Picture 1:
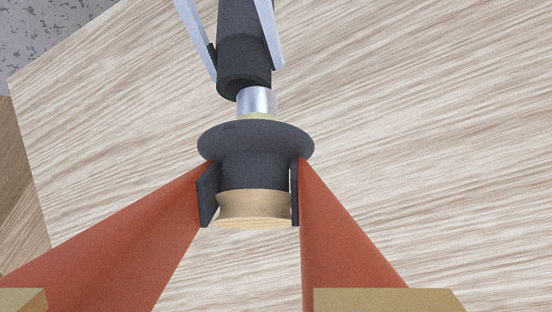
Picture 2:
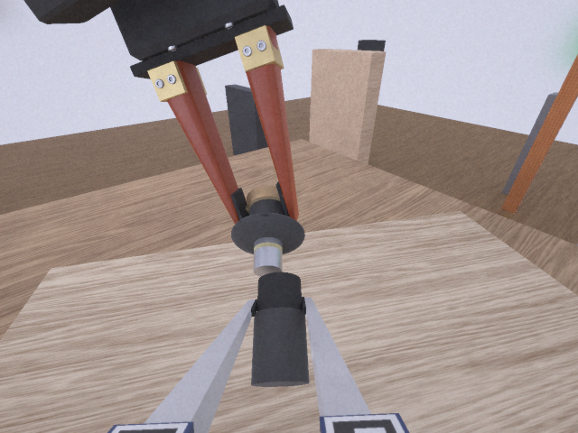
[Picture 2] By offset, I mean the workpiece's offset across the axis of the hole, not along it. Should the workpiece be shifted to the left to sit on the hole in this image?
No

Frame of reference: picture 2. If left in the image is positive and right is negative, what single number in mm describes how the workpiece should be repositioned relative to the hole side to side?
-7.3 mm

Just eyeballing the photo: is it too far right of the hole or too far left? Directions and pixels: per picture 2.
It's too far left.
